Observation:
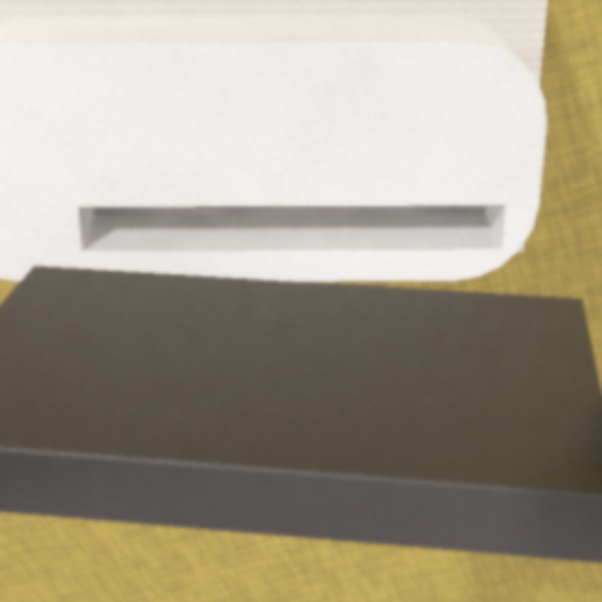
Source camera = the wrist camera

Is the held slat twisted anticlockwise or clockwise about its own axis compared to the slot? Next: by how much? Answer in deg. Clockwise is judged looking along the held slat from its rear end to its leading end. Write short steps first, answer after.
Across its leading end, its midline runs from [36, 290] to [578, 325]
Matched to the slot, that would run from [36, 294] to [579, 321]
So it's rolled about 1° clockwise
So: 1 degree clockwise

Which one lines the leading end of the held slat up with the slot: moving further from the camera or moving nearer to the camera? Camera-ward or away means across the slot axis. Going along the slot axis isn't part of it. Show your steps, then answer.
Leading end at [300, 307], slot at [291, 228]
Gap along the axis ≈ 47.4 mm
Pushed straight in, it lands at [292, 189]
Its miss has a component of 38.1 px nearer to the camera
Scale that way ≈ 6.25 px/mm
Offset = 38.1 / 6.25 = 6.1 mm
So: further

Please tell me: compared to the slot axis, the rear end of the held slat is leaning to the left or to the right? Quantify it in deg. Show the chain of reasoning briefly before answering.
Leading end at [300, 307]
30 mm back along its center line: [266, 422]
If it were straight, that would be at [308, 422]
The difference has a component of 42.5 px to the left
At about 10.03 px/mm, that's 42.5 / 10.03 = 4.2 mm
Its rear end leans asin(4.2 / 30) = 8° that way, so its leading end points to the right
So: 8 degrees left

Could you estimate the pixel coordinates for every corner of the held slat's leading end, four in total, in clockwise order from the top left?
[34, 264], [582, 297], [575, 352], [38, 316]

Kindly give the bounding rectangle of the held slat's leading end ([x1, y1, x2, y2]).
[34, 264, 582, 352]

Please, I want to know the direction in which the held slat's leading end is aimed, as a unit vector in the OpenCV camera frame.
[0.14, -0.46, 0.87]
